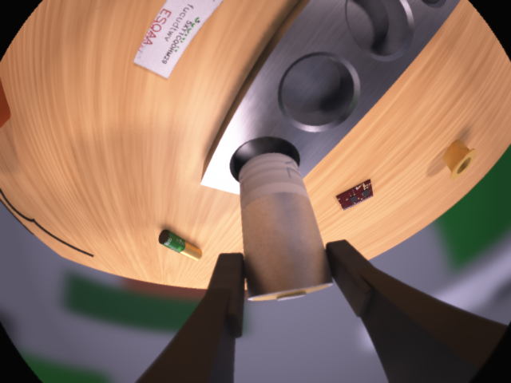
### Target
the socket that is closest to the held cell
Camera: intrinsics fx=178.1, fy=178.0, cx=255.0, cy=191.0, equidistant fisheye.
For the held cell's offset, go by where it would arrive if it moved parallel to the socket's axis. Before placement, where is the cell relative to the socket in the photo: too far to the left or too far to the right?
It's too far to the right.

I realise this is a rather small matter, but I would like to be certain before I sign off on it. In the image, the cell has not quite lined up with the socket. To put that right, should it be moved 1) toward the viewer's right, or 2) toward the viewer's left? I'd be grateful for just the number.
2

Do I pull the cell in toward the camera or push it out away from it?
Pull it in toward the camera, 5.3 mm.
